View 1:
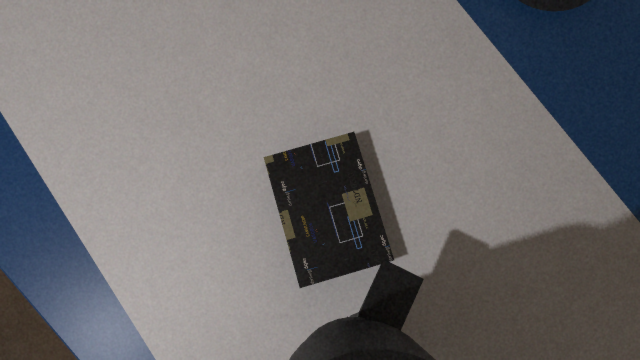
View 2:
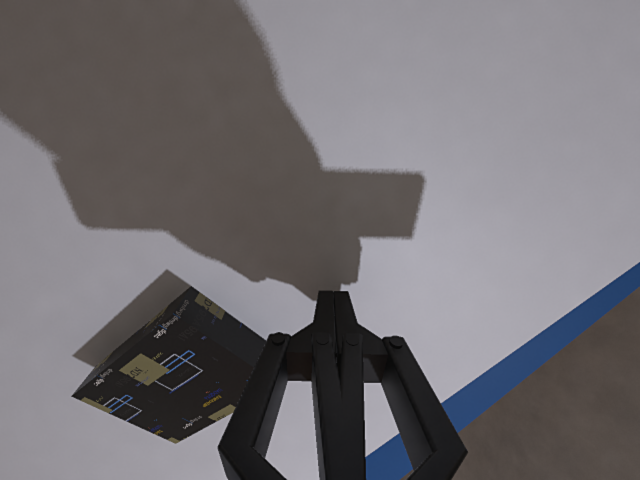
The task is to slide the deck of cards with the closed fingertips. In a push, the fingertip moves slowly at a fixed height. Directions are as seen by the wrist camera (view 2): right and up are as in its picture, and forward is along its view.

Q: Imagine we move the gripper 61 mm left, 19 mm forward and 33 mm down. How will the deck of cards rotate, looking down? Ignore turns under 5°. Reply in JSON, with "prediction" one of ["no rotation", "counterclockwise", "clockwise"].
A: {"prediction": "no rotation"}

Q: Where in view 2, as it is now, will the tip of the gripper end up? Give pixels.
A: (214, 358)

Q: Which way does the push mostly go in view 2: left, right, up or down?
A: left

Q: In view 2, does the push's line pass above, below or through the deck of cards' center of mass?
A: Through it
